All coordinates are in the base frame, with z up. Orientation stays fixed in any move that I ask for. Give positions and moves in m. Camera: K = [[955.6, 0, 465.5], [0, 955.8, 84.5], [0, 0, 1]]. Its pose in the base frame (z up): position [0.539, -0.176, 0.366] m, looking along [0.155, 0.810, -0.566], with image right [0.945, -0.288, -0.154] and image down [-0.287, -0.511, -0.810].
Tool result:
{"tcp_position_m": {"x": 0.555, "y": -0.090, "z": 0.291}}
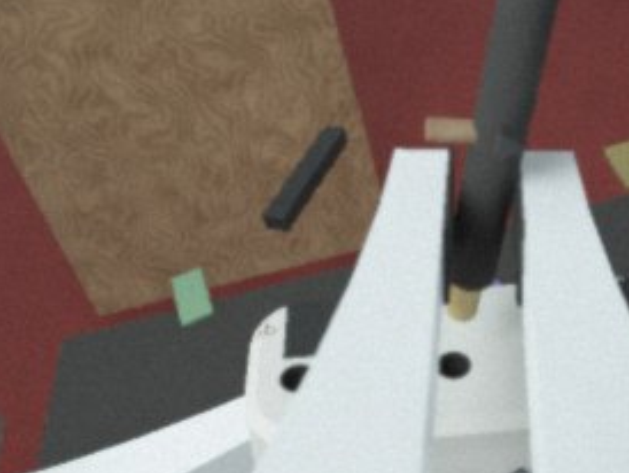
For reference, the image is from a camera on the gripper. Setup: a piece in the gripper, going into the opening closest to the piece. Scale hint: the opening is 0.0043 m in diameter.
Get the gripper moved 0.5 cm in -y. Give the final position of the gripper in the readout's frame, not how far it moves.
{"x": 0.555, "y": -0.095, "z": 0.291}
